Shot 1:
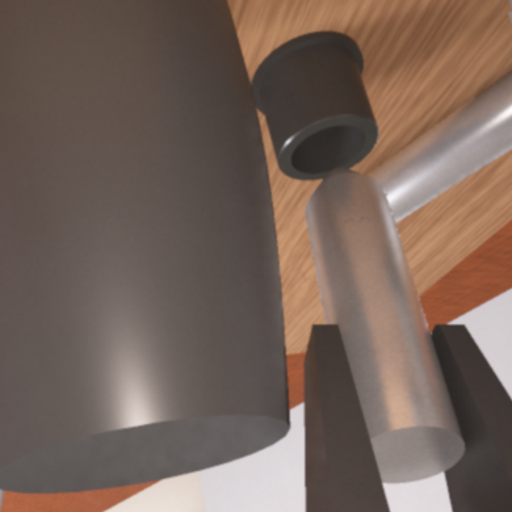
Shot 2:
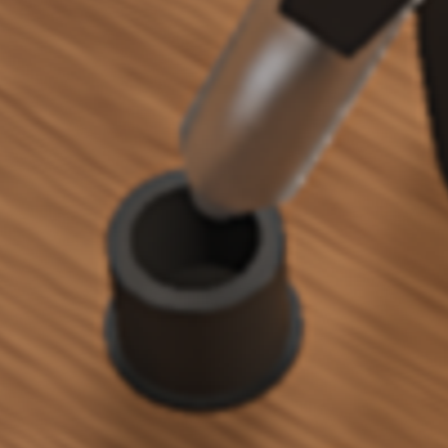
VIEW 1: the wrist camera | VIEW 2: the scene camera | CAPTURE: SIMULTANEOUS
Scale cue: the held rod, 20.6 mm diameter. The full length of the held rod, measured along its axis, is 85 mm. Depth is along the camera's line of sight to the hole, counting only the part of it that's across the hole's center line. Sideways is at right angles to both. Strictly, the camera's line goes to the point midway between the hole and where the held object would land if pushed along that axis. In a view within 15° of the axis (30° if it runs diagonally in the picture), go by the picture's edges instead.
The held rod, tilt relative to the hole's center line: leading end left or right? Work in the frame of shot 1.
Right
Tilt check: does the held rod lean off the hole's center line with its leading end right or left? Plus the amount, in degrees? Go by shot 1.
2° right
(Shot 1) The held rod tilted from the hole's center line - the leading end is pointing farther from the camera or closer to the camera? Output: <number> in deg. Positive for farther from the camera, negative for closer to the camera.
23
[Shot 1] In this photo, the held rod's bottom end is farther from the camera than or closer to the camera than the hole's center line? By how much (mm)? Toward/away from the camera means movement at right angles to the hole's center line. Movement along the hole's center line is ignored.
3.6 mm closer
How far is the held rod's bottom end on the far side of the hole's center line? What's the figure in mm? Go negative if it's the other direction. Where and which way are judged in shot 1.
-3.6
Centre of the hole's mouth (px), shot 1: (328, 150)
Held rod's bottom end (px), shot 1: (338, 178)
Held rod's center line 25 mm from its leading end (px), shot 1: (354, 241)
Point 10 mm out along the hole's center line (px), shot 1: (337, 181)
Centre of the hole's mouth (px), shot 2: (195, 237)
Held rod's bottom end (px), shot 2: (214, 197)
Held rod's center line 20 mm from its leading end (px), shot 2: (259, 123)
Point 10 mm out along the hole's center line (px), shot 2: (191, 199)
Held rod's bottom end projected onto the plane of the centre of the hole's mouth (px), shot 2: (218, 241)
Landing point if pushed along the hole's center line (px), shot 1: (328, 142)
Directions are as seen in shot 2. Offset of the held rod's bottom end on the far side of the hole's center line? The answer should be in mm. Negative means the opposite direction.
-1.1
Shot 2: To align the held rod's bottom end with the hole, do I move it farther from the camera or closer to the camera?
Farther
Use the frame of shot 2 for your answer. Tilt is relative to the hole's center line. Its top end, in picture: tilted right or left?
right
